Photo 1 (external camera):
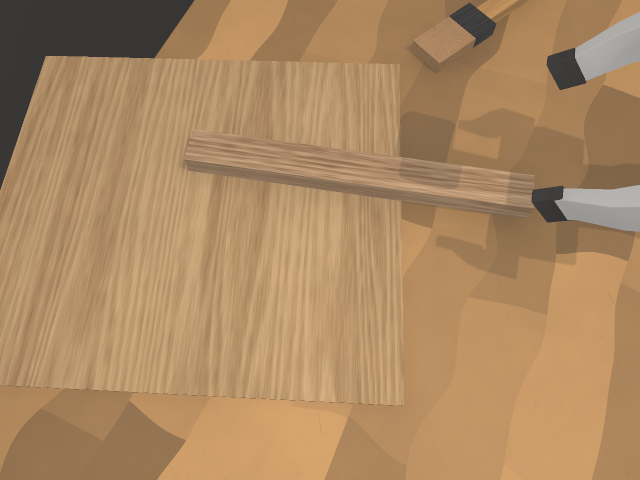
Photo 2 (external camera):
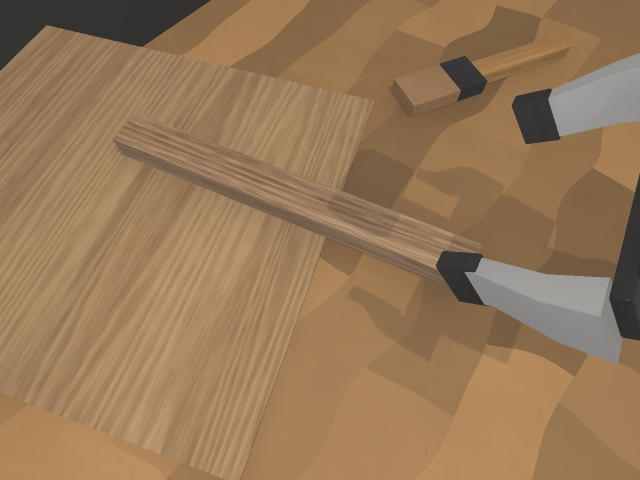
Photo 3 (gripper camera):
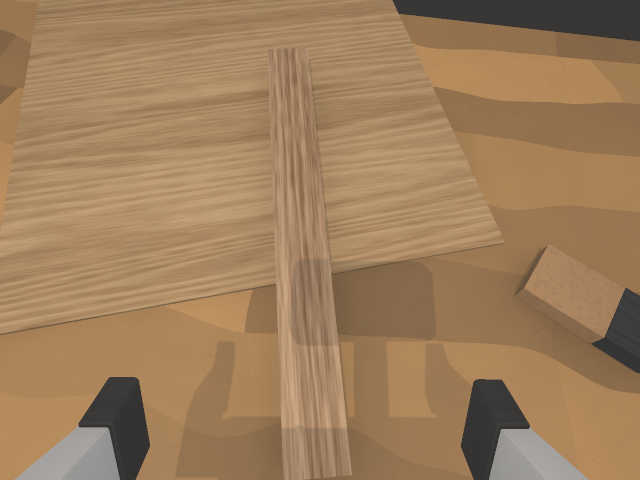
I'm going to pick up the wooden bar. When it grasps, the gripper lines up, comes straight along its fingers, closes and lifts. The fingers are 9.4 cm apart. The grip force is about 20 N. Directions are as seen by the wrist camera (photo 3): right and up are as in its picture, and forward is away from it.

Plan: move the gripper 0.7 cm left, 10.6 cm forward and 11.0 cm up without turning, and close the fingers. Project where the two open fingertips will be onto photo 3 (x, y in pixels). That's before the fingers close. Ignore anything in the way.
(214, 129) and (386, 133)

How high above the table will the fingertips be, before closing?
4.9 cm

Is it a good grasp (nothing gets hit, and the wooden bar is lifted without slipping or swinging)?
No.
